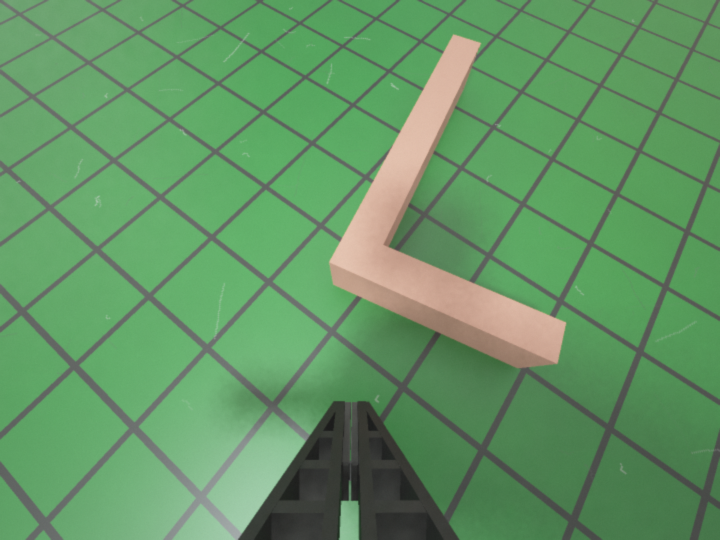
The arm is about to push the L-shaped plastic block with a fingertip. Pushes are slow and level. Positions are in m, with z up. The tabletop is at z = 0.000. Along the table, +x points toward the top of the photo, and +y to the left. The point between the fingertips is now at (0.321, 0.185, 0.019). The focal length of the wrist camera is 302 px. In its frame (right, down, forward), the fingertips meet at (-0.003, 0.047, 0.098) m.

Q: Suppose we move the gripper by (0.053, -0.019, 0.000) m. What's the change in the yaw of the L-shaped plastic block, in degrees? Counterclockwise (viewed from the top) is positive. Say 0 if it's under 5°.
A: 0

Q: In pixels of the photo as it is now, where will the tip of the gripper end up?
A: (401, 265)

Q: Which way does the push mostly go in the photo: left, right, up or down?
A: up

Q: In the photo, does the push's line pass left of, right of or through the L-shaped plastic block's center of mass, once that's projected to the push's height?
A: Through it

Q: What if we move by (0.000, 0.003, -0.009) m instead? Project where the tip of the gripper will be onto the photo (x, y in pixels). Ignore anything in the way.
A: (343, 413)
